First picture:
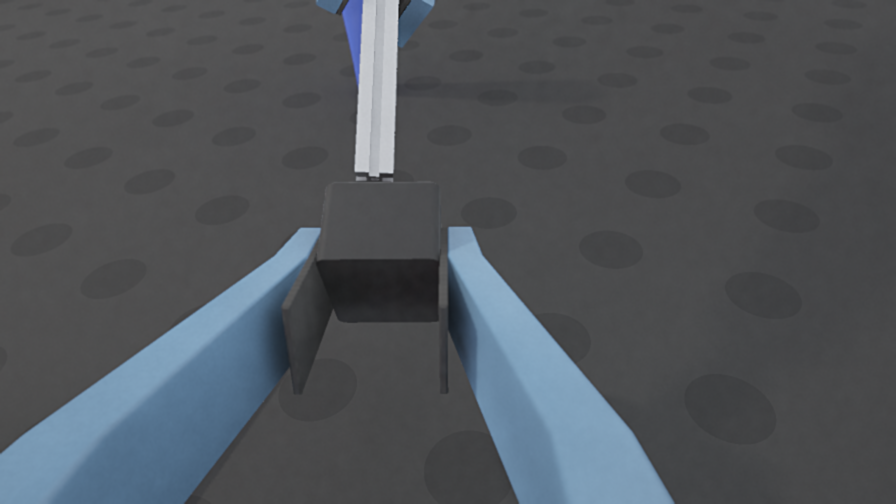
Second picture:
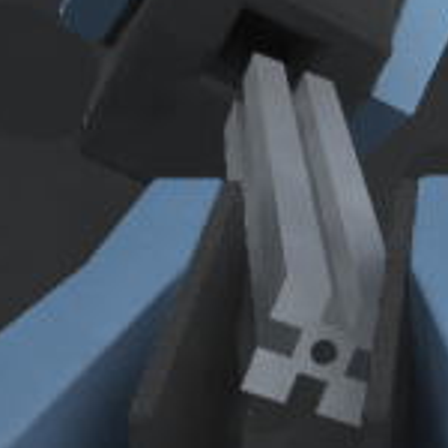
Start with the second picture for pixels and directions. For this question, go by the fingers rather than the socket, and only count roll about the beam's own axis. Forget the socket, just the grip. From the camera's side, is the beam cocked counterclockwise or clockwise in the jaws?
clockwise
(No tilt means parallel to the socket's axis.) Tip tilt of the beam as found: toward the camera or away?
As found, the tip is tilted 16° away from the camera.
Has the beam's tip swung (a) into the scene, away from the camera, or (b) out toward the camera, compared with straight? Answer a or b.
a
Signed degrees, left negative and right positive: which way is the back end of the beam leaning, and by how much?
+5°
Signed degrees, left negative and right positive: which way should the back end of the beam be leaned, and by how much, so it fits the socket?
-5°
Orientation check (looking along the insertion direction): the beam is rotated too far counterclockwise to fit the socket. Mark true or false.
True
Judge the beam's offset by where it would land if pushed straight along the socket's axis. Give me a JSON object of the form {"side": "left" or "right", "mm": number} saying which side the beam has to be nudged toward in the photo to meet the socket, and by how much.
{"side": "left", "mm": 2.8}
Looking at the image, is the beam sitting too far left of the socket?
No
